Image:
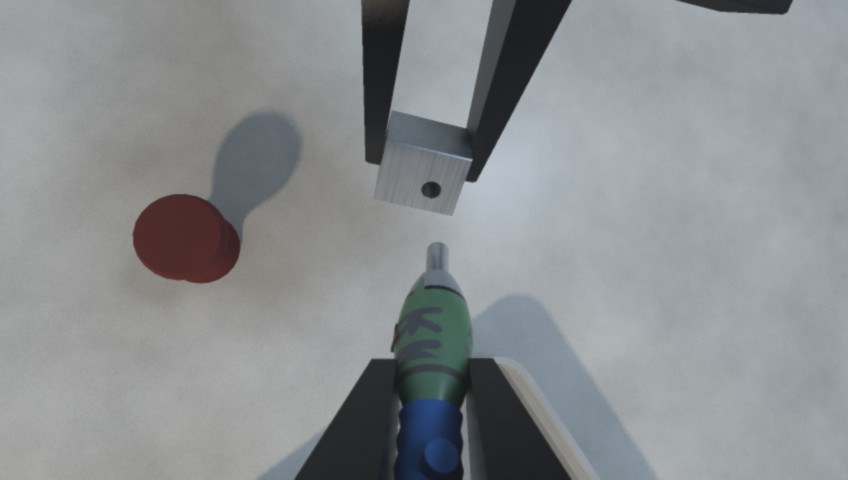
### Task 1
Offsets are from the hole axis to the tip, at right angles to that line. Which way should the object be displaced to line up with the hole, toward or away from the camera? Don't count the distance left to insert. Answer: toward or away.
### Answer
away

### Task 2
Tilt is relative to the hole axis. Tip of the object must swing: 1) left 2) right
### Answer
1

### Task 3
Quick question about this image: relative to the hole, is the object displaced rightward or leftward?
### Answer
It's displaced rightward.

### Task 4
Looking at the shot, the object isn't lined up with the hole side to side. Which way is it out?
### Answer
Right

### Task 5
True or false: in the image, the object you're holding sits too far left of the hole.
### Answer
False
